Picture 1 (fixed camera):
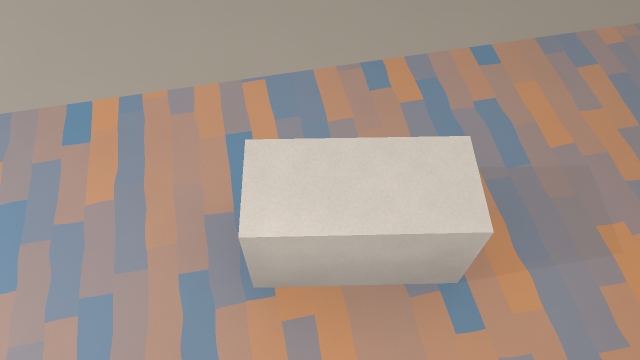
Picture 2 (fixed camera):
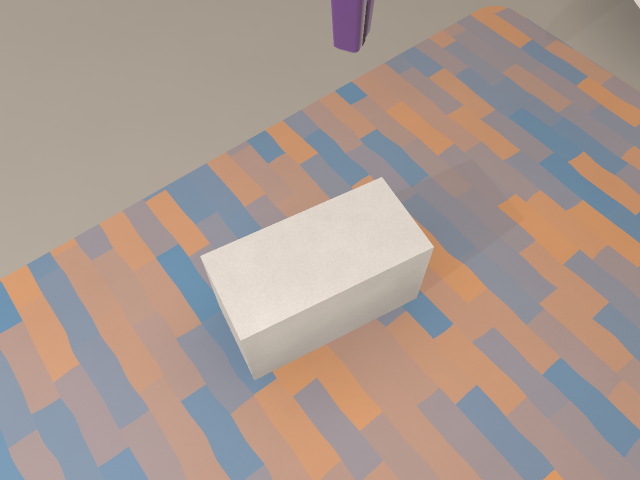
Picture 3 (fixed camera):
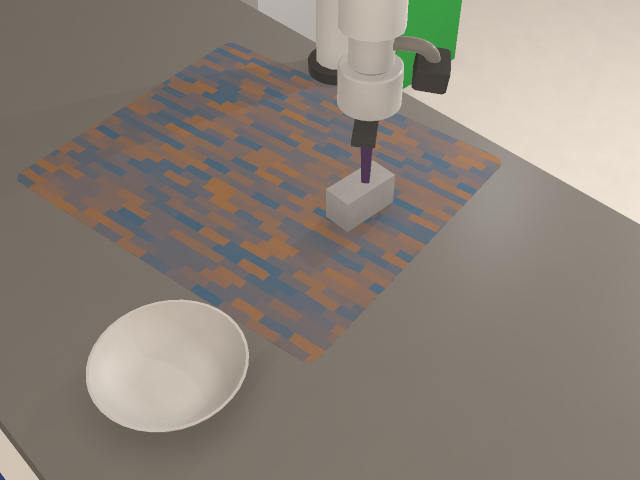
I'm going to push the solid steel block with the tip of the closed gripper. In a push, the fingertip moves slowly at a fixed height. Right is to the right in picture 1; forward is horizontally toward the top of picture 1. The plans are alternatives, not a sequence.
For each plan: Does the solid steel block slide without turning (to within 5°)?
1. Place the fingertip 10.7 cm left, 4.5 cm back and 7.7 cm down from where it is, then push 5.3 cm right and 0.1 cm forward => Yes.
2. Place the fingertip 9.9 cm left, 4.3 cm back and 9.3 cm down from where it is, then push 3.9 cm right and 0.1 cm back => Yes.
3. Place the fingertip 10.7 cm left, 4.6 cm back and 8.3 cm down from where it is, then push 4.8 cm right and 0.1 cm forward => Yes.
